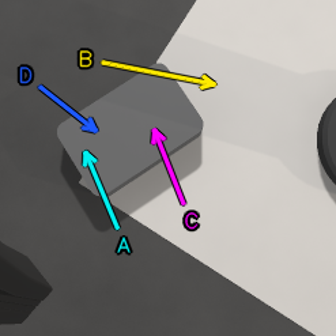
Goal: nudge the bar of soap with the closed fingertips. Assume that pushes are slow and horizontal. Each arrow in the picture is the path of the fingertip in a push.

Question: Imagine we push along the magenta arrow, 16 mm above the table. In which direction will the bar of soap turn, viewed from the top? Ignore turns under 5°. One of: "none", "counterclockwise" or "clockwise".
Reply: counterclockwise
